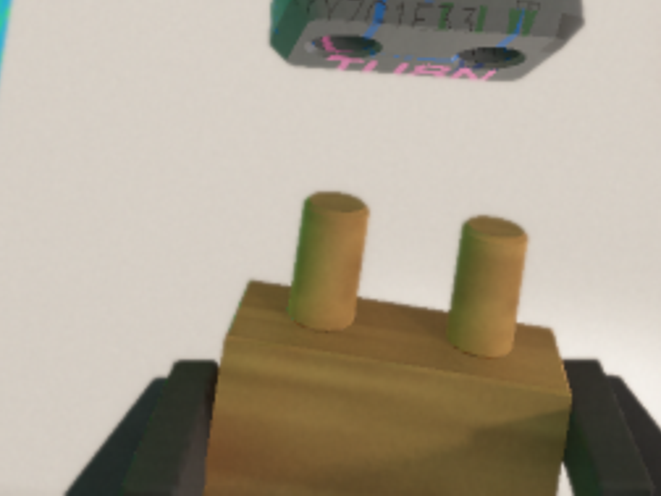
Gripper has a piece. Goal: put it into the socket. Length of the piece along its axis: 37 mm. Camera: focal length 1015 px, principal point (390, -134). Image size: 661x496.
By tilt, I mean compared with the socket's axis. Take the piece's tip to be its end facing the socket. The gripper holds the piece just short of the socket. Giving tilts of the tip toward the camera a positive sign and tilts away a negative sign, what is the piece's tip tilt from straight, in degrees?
+28°
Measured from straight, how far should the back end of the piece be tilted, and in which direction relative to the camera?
28°, toward the camera
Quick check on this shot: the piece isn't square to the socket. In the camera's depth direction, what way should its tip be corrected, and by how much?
Away from the camera, 28°
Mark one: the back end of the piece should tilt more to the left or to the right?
right
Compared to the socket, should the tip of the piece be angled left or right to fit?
Left.
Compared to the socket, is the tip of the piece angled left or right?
Right.
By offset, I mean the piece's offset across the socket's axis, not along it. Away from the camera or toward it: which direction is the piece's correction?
Toward the camera.
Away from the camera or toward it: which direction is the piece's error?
Away from the camera.
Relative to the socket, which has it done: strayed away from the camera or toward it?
away
